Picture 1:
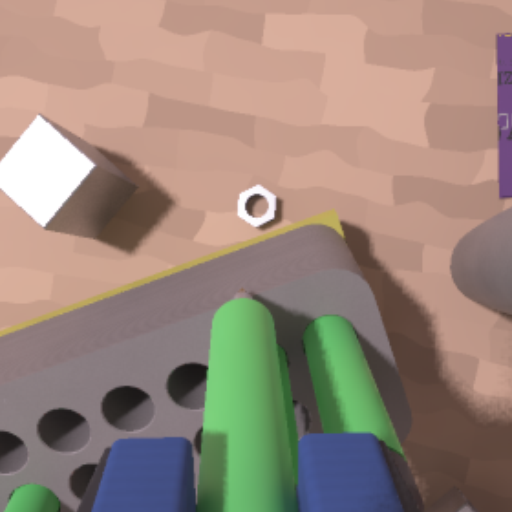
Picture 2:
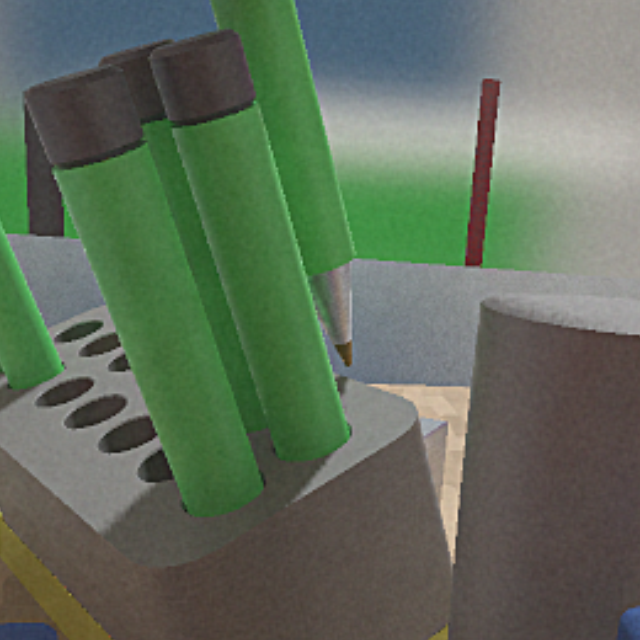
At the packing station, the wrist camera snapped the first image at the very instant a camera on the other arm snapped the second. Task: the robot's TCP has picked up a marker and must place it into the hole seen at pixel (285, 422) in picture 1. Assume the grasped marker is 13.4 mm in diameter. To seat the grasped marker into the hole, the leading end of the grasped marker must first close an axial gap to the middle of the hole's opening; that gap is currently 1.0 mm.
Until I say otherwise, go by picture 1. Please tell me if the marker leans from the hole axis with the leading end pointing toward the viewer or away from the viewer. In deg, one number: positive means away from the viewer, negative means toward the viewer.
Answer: 0
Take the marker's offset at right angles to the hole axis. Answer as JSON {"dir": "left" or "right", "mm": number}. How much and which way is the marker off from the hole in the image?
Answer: {"dir": "left", "mm": 8.1}
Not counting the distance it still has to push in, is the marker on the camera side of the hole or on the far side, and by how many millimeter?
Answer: On the camera side, 39.5 mm.
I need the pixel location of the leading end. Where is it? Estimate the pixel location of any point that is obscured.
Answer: (242,290)
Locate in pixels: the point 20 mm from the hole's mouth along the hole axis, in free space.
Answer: (290,466)
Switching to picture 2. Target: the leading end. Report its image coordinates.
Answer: (348,365)
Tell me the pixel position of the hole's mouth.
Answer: (173,459)
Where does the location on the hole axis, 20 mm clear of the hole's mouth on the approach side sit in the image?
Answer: (135,363)
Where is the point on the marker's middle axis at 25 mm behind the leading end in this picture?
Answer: (317,246)
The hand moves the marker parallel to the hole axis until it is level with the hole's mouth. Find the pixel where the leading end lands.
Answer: (349,369)
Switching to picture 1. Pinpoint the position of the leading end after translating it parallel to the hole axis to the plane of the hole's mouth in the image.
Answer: (242,289)
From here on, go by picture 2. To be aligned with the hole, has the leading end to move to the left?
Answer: yes
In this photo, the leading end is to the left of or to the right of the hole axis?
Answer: right
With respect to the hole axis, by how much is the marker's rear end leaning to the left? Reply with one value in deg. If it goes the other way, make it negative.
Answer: 0
